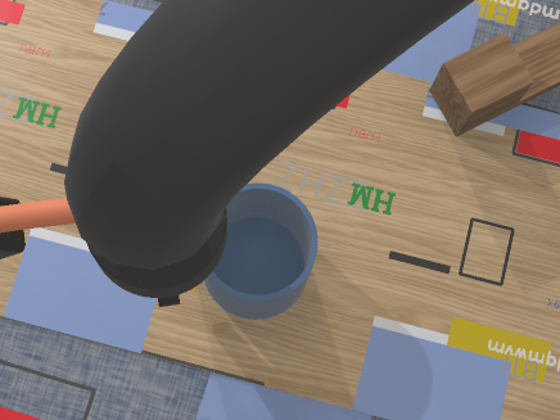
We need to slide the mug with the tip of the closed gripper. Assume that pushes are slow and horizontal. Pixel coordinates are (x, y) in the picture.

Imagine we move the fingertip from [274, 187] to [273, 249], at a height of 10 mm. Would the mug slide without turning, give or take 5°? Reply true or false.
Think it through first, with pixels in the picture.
In the picture, it goes mostly down.
The center of mass is at [249, 249]. Projected to the push's height, it's at [248, 257].
The push's line passes right of the center of mass.
Pushing down, right of the center of mass, turns it clockwise.
Answer: false
